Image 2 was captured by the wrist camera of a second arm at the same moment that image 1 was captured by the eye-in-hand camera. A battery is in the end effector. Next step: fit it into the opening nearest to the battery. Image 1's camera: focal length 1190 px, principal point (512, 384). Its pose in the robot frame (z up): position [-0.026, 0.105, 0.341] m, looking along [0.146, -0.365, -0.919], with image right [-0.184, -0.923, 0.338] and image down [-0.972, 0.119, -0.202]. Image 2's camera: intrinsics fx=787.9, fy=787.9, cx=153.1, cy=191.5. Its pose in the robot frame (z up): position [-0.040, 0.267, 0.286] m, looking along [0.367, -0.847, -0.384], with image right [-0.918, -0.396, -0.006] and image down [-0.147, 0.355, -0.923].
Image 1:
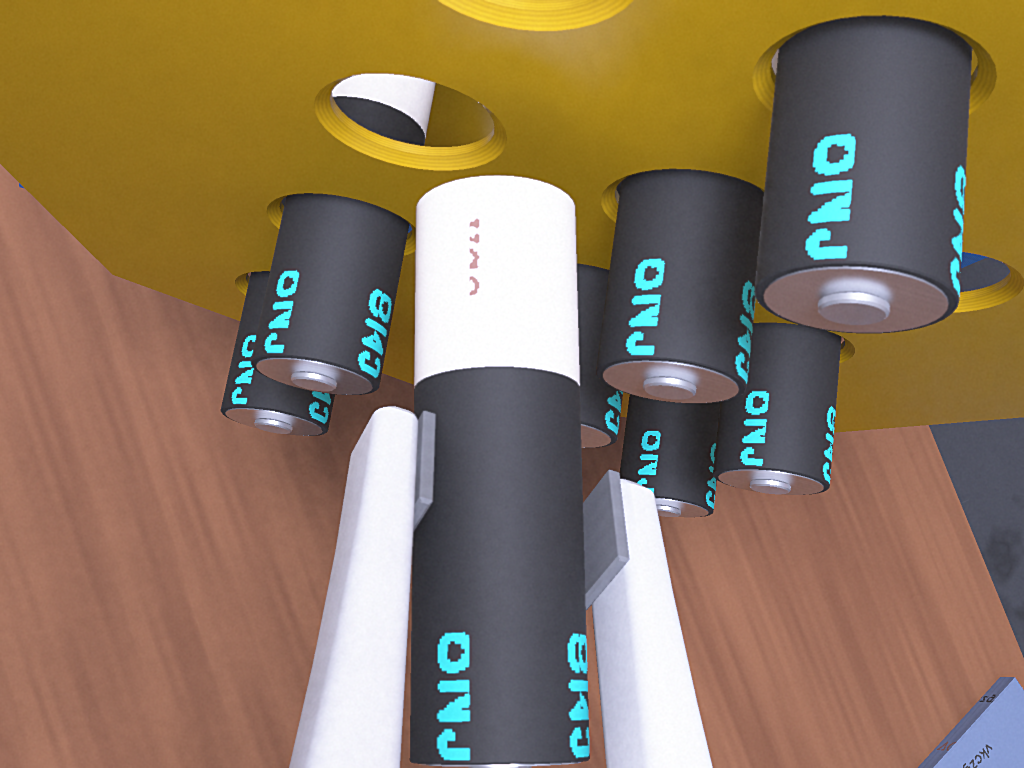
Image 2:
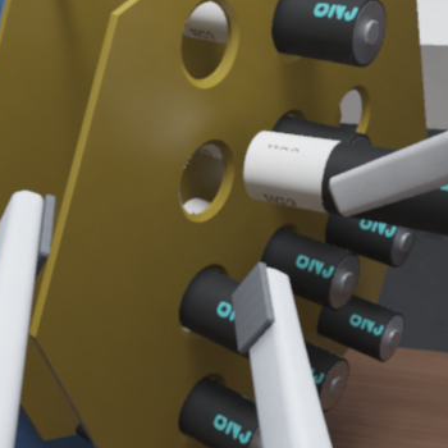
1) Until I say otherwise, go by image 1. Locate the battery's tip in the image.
(495, 208)
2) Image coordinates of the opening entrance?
(410, 125)
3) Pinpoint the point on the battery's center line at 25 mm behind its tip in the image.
(497, 390)
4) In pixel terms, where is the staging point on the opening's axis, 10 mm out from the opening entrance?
(397, 193)
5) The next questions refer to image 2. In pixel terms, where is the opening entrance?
(207, 181)
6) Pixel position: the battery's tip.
(259, 165)
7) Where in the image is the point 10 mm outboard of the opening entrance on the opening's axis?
(233, 189)
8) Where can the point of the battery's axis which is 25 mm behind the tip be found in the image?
(336, 177)
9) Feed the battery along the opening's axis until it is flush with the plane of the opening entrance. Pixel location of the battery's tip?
(233, 157)
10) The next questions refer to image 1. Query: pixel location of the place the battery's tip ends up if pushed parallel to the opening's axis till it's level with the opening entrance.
(507, 139)
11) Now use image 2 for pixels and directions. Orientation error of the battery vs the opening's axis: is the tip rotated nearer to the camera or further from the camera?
nearer
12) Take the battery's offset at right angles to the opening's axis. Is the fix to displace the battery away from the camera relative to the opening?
No
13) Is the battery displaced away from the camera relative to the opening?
Yes
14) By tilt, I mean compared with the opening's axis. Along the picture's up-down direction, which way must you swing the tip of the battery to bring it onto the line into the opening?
Upward
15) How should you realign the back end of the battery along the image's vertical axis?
Tilt it down
